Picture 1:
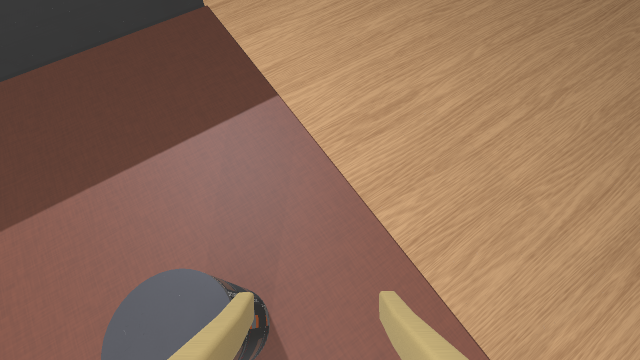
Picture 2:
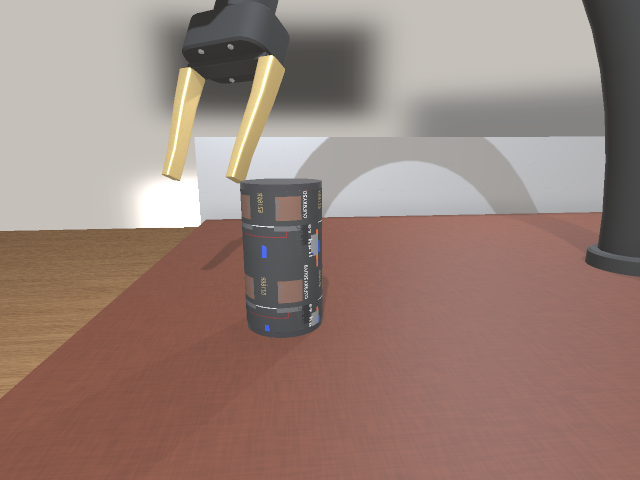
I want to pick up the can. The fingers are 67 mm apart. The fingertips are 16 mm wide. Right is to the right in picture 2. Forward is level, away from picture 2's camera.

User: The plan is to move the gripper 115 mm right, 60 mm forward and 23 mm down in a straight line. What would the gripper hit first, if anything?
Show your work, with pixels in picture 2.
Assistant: Path of the gripper's tip: [201, 178] to [330, 196]
Height above the table: 122 mm to 99 mm
After 1 mm, a finger hits the can at [246, 180].
Answer: The can
